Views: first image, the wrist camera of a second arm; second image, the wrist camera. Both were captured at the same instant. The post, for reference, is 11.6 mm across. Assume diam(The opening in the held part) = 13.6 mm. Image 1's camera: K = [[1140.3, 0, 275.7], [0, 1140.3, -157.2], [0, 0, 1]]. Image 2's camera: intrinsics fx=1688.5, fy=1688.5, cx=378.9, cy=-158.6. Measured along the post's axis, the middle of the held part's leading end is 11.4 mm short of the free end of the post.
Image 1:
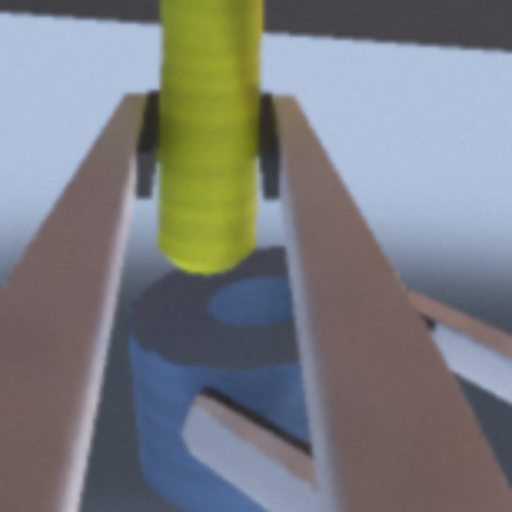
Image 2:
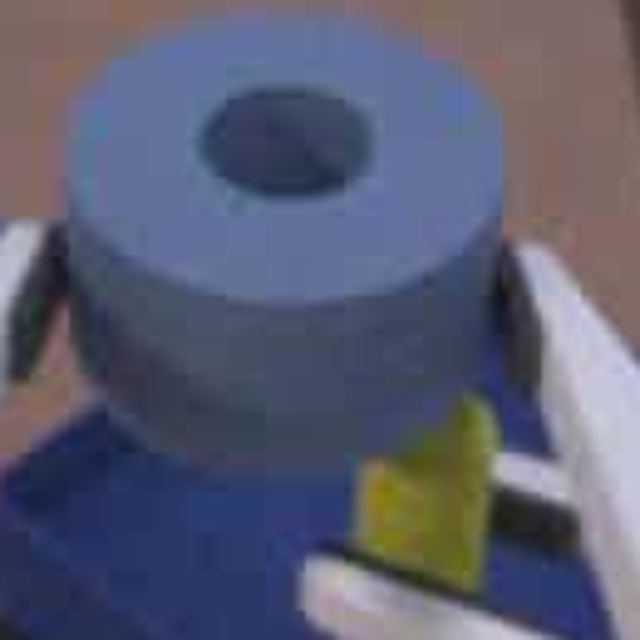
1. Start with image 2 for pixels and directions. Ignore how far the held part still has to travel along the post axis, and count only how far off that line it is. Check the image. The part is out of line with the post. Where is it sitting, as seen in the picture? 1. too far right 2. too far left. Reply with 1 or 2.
2

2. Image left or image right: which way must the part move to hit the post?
Image right
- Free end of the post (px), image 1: (206, 258)
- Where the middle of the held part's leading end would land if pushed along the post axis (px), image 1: (263, 215)

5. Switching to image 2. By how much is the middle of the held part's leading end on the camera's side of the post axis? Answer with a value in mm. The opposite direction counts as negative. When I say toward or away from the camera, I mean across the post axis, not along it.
+2.7

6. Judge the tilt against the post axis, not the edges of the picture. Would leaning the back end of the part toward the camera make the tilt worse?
Yes
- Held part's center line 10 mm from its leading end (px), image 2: (283, 219)
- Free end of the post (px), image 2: (432, 409)
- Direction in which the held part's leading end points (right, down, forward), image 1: [-0.09, -0.99, -0.06]
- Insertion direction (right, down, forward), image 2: [-0.07, 0.92, 0.39]
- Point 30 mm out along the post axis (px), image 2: (461, 113)
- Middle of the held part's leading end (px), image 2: (278, 310)
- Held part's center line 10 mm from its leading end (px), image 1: (267, 375)
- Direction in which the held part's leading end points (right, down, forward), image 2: [-0.07, 0.87, 0.50]
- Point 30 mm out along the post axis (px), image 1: (200, 498)
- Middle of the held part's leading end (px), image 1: (260, 300)
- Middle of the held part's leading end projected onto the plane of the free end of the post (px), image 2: (272, 418)

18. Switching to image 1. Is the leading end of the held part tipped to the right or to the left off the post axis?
Left

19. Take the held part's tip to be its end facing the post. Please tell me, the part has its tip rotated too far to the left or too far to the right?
Too far to the left.
